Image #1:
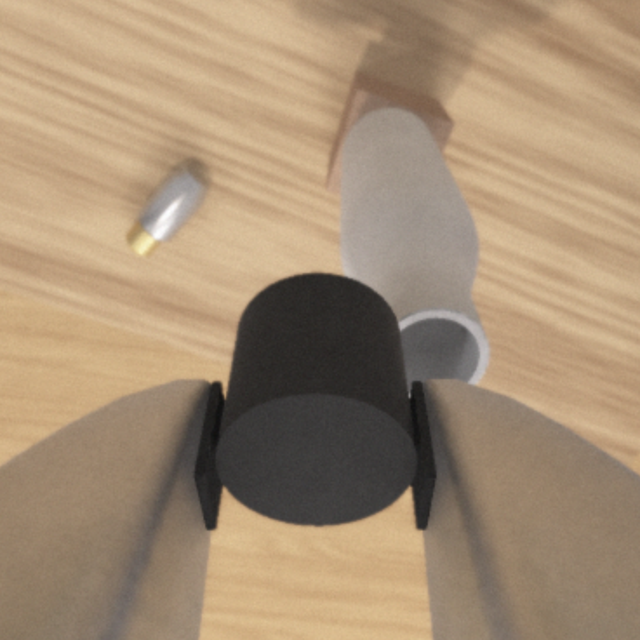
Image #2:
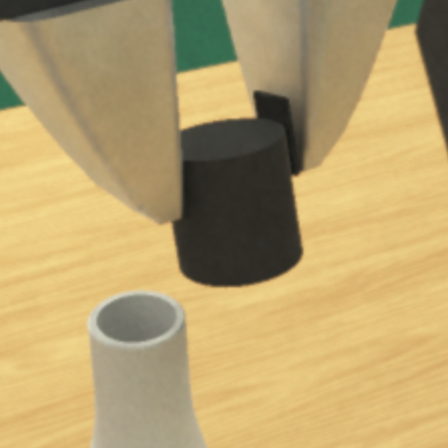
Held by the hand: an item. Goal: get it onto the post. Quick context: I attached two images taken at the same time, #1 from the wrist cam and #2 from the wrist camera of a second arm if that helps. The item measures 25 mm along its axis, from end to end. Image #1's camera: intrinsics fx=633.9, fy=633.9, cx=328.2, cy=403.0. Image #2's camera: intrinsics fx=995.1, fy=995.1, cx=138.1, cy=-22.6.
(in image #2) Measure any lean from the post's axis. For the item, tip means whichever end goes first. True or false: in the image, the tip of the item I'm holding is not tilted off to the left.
True
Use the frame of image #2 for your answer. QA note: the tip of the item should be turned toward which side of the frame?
Left
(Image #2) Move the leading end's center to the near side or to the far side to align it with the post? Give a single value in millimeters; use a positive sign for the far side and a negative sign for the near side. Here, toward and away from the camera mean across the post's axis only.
-1.4
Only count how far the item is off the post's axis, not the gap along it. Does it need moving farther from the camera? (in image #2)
No.
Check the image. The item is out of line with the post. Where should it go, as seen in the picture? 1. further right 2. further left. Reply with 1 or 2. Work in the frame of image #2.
2
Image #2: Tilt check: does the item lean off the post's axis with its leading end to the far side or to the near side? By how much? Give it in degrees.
7.3° to the near side
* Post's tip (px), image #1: (432, 359)
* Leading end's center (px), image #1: (318, 341)
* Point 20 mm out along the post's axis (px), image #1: (447, 428)
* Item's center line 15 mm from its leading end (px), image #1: (317, 411)
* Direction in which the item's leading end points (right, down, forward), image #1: [0.00, -0.69, 0.72]
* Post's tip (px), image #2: (136, 317)
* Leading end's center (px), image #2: (240, 258)
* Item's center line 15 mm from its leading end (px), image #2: (229, 186)
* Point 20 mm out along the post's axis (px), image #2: (129, 227)
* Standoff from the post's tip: 10.9 mm
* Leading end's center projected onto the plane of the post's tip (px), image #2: (243, 307)
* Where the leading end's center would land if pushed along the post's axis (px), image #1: (321, 309)
